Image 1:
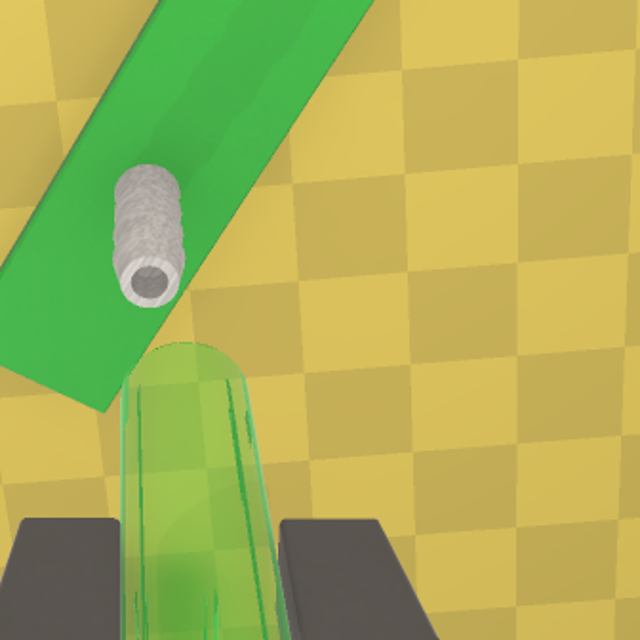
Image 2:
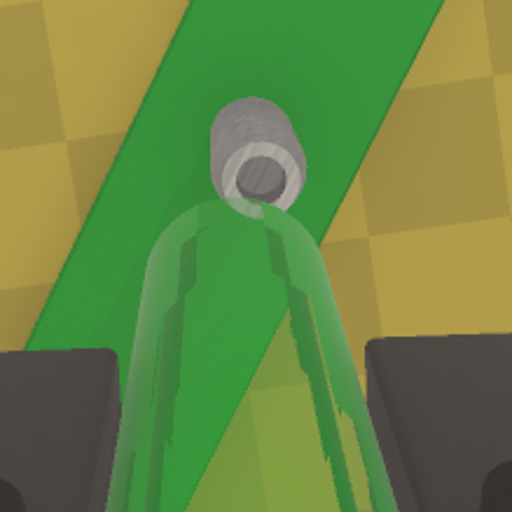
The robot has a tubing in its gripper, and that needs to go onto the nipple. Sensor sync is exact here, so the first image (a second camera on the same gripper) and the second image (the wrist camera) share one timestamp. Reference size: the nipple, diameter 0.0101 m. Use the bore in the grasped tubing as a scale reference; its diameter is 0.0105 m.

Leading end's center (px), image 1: x=184, y=396
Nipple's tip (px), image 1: x=149, y=282
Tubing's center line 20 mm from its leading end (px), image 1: x=196, y=533
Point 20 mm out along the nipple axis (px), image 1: x=152, y=381
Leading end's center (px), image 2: x=235, y=284
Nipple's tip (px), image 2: x=261, y=180
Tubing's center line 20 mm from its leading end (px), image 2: x=242, y=394
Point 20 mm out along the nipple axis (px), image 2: x=272, y=231
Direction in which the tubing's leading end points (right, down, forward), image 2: [0.04, -0.16, 0.99]
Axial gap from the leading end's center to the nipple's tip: 25.8 mm
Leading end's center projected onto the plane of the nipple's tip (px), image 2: x=228, y=207
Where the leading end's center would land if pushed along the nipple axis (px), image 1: x=175, y=265
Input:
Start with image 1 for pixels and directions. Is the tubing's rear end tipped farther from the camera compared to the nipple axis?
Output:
No
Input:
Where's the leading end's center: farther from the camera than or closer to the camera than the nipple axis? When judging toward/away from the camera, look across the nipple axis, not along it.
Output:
Closer
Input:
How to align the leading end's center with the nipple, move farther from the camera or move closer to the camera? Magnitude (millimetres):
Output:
2.3 mm farther
